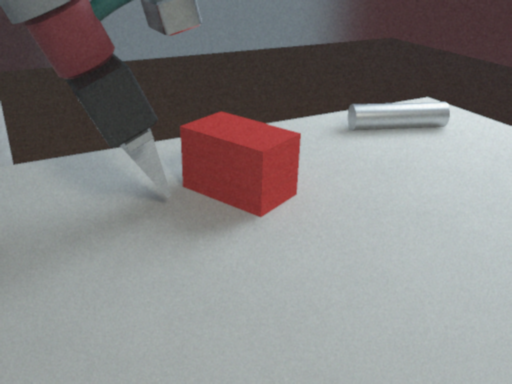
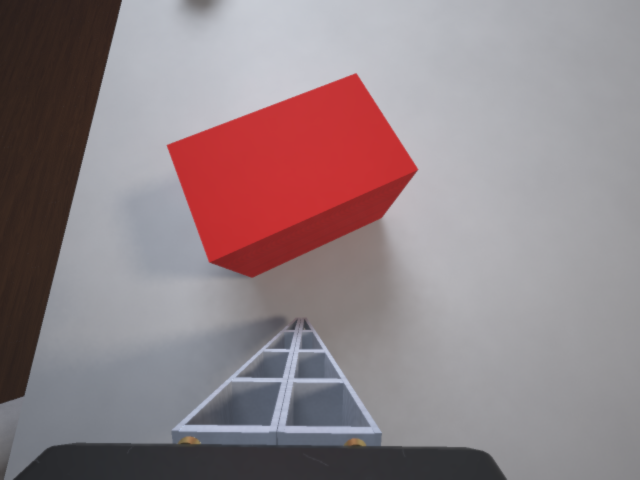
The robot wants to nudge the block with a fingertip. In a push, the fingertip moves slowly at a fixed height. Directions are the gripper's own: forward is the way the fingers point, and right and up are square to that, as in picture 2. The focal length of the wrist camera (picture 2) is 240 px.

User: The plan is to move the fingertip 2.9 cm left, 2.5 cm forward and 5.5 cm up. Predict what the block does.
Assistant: It slides, and turns clockwise by about 30° (seen from above).

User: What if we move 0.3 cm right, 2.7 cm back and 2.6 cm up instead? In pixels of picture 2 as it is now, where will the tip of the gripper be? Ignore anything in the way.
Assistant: [304, 295]
